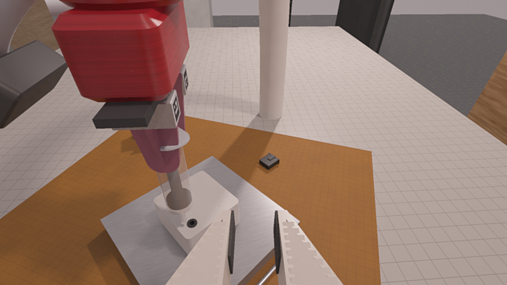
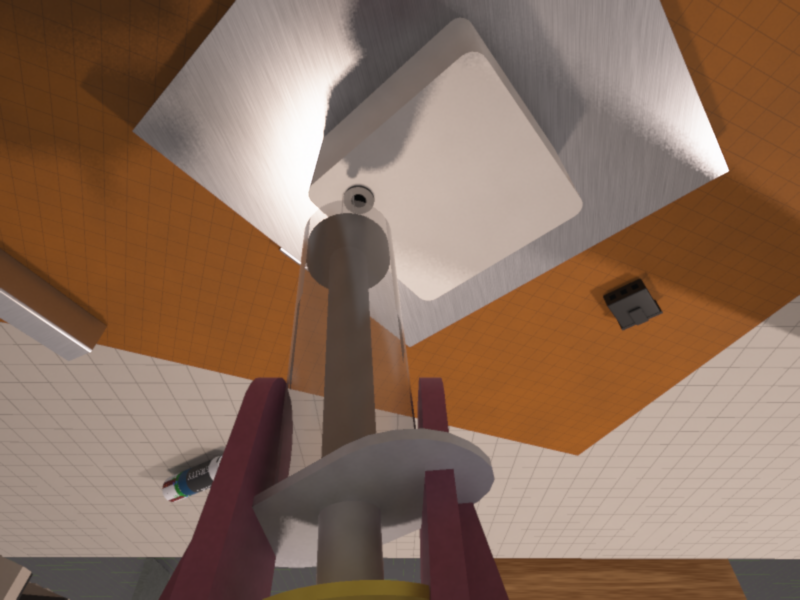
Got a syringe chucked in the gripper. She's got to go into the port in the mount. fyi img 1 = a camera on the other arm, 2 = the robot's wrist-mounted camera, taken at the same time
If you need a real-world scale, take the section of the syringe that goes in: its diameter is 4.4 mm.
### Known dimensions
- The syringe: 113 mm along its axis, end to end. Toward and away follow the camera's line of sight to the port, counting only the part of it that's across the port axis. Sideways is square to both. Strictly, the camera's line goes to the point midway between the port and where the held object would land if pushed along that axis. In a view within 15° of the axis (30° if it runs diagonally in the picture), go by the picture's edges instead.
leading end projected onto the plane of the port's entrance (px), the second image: (349, 185)
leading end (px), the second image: (348, 195)
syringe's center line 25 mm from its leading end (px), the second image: (348, 242)
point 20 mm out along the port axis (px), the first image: (189, 209)
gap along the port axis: 5.9 mm
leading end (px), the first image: (184, 221)
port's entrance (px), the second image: (358, 200)
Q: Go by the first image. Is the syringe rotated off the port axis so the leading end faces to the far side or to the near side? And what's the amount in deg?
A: 5° to the near side
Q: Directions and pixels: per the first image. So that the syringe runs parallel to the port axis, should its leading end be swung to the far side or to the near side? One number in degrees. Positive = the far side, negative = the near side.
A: 5
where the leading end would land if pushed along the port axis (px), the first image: (185, 225)
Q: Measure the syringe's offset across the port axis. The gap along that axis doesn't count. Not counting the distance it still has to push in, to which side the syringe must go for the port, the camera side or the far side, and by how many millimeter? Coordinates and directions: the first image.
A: To the far side, 0.7 mm.
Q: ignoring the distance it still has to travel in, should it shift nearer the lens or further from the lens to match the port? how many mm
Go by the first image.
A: further from the lens, 0.7 mm
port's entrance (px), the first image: (192, 222)
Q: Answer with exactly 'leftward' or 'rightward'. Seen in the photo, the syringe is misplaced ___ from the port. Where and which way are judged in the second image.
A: leftward
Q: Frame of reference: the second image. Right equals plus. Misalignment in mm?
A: -3.6 mm
